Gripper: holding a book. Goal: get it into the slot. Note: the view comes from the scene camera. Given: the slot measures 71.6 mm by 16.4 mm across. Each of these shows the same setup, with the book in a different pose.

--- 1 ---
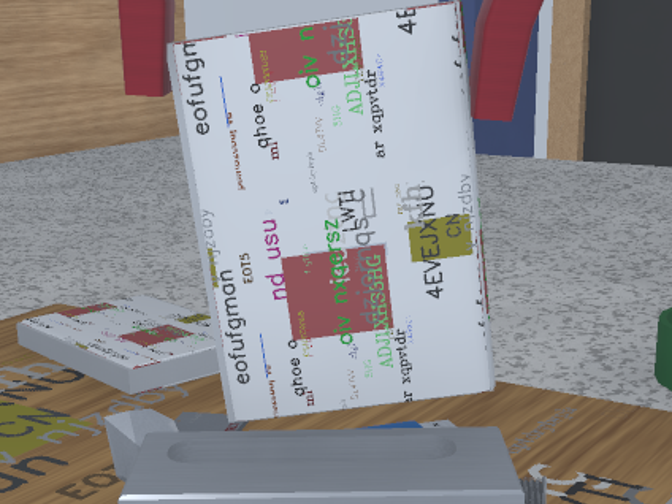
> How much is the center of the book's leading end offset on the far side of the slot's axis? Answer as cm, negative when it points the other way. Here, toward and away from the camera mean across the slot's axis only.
0.64
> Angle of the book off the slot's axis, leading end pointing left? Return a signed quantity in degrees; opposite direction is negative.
-6
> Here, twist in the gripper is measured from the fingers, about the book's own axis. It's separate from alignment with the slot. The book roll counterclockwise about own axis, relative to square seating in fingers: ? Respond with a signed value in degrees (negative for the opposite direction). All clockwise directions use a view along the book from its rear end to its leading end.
0

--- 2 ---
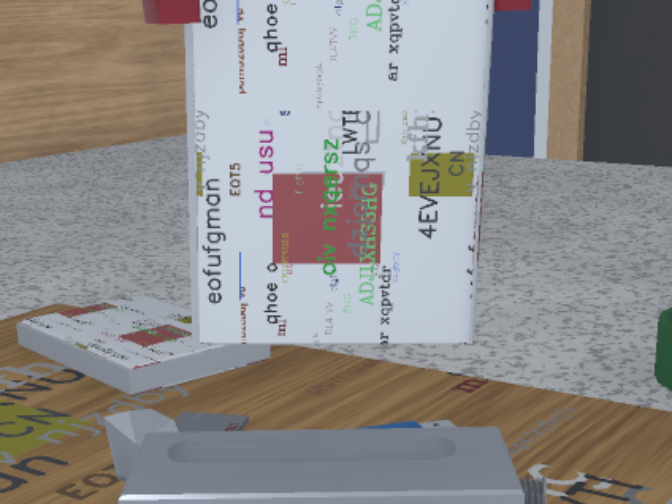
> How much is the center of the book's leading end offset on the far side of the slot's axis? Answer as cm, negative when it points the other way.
-0.22
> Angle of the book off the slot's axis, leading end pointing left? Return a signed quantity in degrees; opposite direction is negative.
2

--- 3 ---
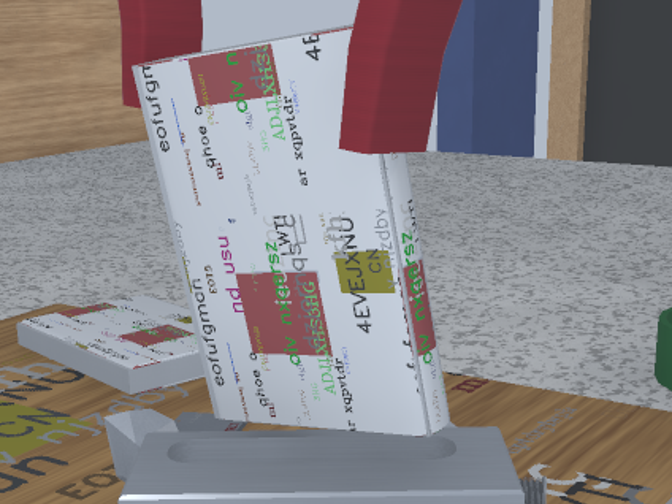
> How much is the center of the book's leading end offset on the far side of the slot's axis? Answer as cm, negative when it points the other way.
0.19
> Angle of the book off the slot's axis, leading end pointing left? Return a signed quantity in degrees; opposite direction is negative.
-10
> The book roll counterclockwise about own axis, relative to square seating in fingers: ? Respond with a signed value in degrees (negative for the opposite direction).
12

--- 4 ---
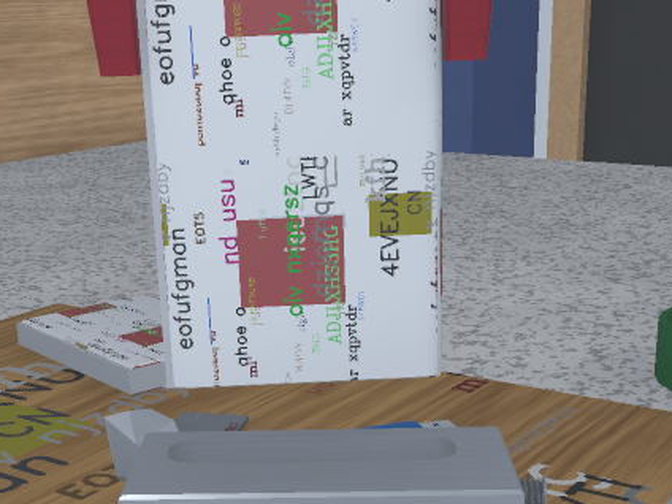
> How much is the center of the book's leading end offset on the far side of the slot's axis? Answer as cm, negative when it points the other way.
0.07
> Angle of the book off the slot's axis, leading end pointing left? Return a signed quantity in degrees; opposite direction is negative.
-1
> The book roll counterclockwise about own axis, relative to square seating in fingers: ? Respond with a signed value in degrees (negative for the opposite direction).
0

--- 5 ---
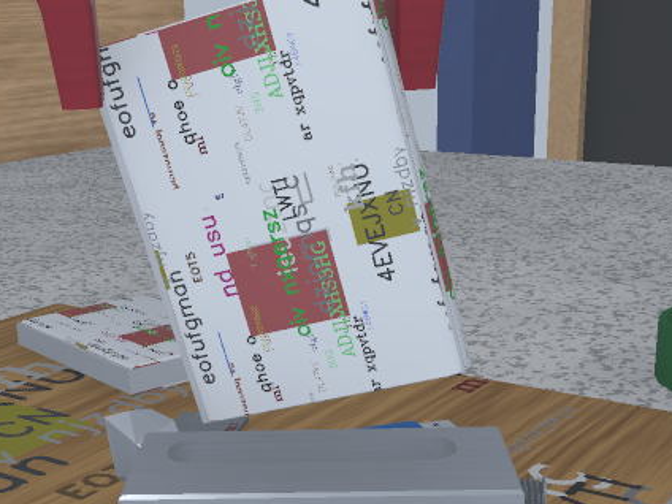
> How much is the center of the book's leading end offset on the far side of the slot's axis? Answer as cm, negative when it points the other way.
-0.38
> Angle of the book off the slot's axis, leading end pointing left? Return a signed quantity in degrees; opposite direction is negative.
-14
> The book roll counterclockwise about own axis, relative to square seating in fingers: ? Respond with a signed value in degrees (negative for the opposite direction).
-20

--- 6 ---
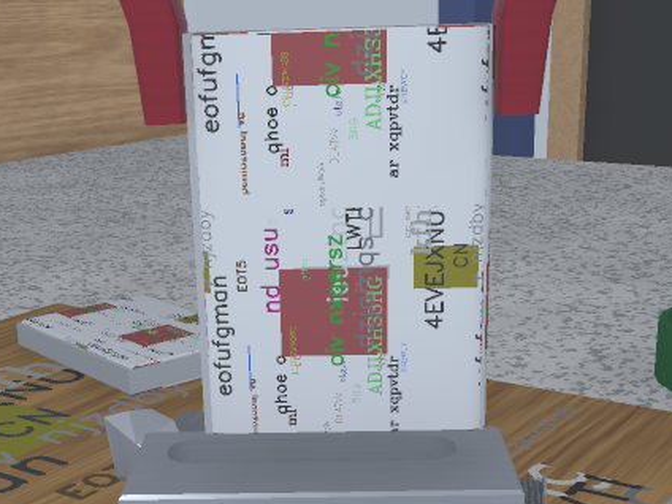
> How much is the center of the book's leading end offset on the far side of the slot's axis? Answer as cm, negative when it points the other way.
-0.61
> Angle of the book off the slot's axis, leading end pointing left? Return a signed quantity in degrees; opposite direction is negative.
0
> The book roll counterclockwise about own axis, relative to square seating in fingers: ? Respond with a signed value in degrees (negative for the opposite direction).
0

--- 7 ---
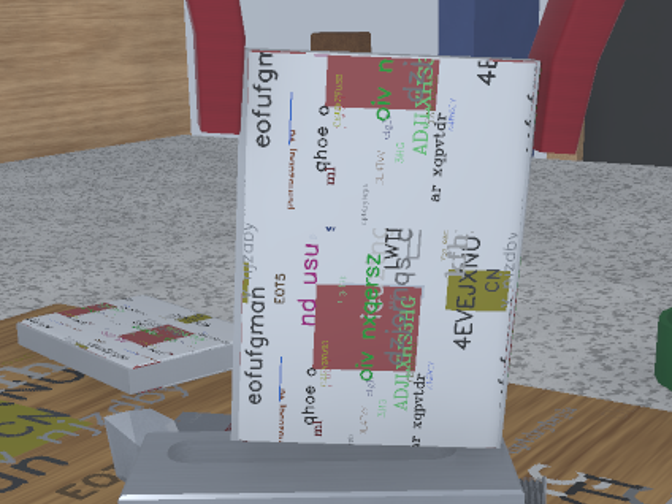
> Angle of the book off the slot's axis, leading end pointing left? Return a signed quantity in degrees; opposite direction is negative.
4
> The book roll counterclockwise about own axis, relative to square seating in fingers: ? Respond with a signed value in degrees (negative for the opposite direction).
-5
